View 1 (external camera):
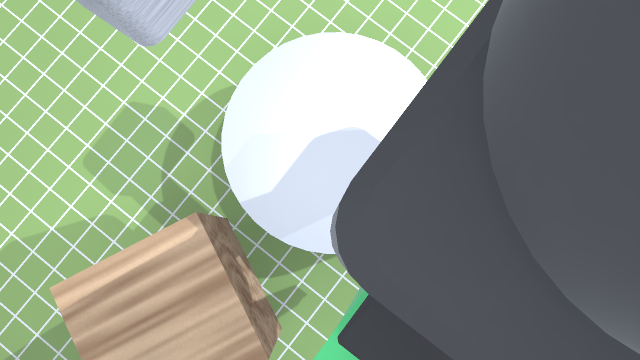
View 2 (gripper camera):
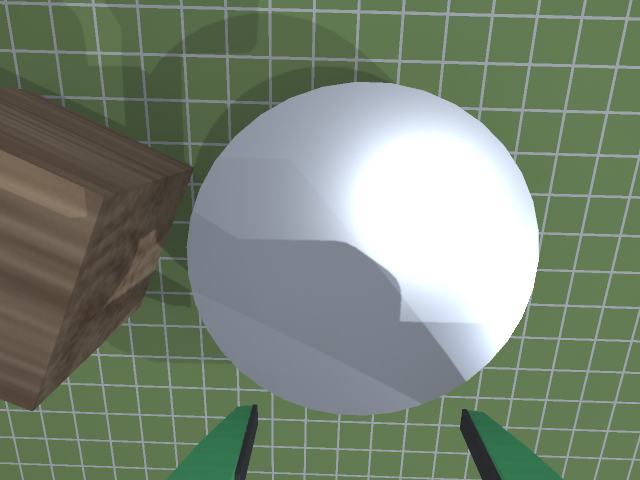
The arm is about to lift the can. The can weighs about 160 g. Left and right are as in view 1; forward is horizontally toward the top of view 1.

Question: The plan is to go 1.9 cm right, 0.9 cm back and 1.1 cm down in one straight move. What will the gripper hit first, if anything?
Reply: Nothing
